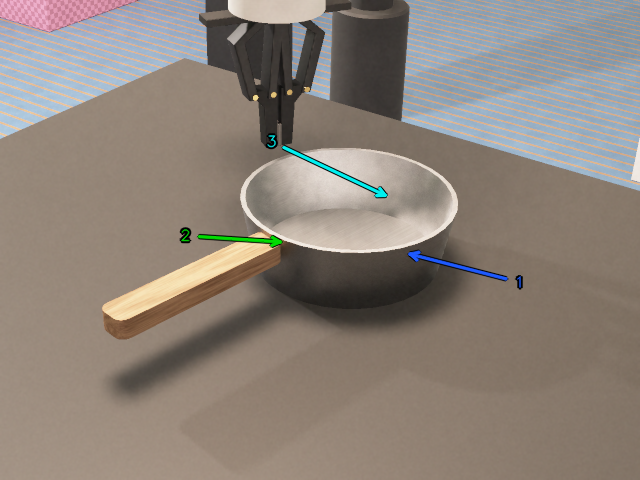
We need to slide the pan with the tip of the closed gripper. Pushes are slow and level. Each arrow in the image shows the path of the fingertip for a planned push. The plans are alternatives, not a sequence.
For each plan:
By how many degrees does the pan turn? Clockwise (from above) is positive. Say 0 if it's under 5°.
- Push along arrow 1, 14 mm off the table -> 0
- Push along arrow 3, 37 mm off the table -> 28
